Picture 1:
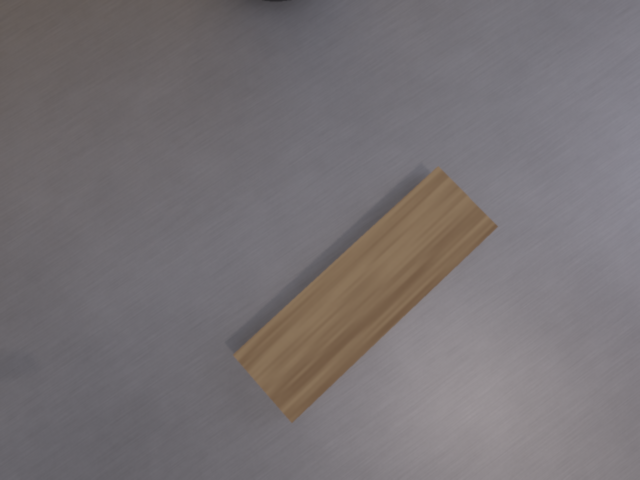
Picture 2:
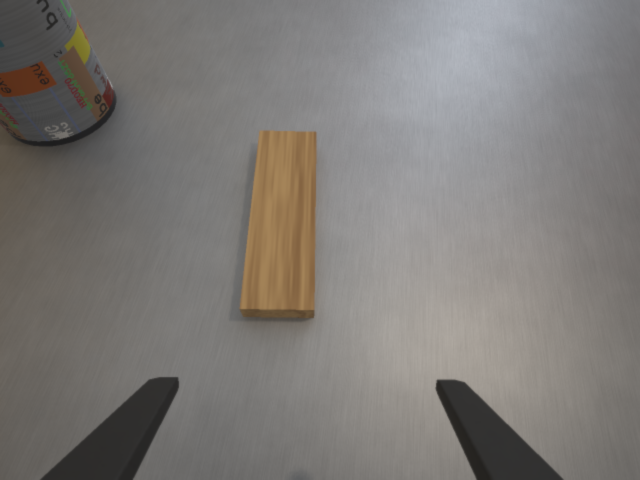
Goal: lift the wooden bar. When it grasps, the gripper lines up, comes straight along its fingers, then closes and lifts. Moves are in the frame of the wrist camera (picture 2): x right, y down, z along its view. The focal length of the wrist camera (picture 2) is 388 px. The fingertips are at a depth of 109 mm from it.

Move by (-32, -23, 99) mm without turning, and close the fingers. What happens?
It's held firmly, and lifts cleanly.

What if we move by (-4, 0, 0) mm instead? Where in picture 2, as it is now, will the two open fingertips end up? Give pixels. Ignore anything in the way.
(163, 382) and (421, 384)

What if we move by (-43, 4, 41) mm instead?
(105, 354) and (293, 356)

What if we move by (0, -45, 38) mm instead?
(215, 225) and (405, 228)

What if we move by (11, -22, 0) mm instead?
(217, 303) and (474, 306)

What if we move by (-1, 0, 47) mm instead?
(218, 339) and (398, 341)

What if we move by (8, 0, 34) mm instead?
(235, 348) and (430, 350)

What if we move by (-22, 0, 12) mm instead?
(121, 368) and (354, 370)
